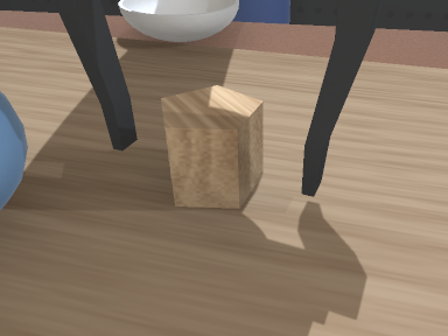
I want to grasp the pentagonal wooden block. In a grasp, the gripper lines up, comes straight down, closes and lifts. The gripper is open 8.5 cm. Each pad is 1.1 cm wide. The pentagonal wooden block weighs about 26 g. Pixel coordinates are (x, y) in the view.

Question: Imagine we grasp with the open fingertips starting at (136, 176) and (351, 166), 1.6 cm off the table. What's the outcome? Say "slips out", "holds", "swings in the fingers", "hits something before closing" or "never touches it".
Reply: holds
